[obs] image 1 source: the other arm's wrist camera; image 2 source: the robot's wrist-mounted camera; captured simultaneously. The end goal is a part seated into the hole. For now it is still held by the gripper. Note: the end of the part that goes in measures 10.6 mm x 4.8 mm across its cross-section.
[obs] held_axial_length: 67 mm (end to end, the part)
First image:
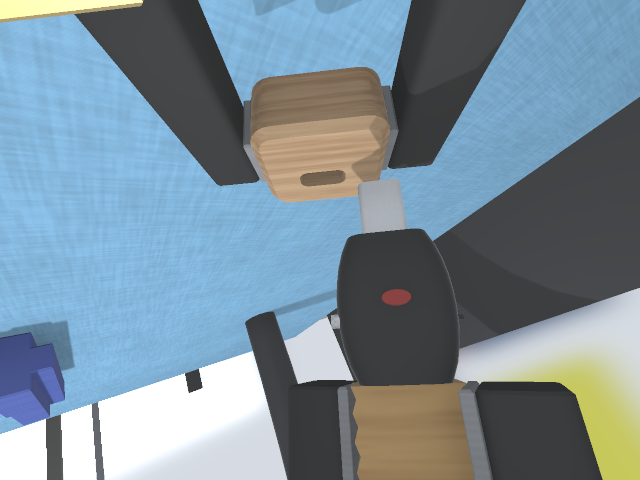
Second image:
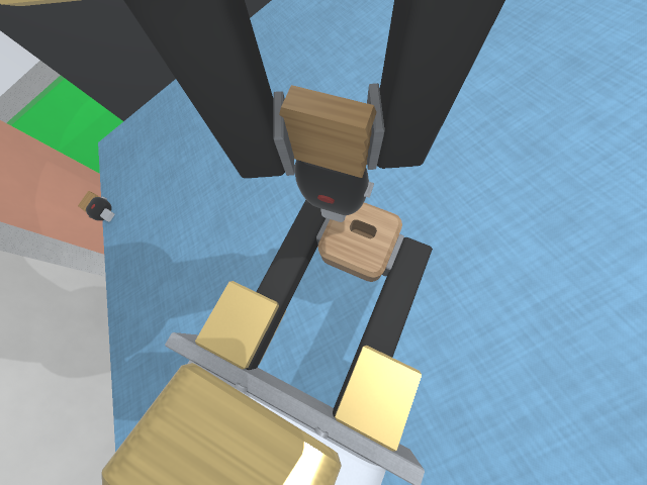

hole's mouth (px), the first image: [322, 178]
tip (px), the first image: [378, 184]
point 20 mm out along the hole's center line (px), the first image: [329, 248]
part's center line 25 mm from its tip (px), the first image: [390, 279]
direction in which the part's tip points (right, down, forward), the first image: [-0.05, -0.93, 0.35]
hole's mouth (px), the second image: [363, 229]
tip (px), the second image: [333, 215]
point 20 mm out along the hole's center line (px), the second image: [365, 212]
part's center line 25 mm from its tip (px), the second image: [332, 190]
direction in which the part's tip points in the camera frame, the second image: [0.06, 0.28, 0.96]
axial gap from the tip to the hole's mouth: 4 mm
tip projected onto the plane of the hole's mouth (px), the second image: [334, 218]
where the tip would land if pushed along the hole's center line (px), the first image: [376, 172]

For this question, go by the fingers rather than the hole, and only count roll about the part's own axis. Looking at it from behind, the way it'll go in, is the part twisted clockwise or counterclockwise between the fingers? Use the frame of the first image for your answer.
clockwise

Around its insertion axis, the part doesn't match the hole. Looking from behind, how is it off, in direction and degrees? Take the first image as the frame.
Counter-clockwise by 5°

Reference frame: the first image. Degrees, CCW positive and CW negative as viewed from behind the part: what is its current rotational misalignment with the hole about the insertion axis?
5°

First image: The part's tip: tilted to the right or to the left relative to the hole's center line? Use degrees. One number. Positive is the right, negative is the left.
2

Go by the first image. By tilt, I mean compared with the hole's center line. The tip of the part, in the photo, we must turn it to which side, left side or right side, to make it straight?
left

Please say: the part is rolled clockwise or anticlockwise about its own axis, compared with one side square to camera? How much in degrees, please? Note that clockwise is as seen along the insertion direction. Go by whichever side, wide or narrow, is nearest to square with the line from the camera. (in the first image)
clockwise, 5 degrees
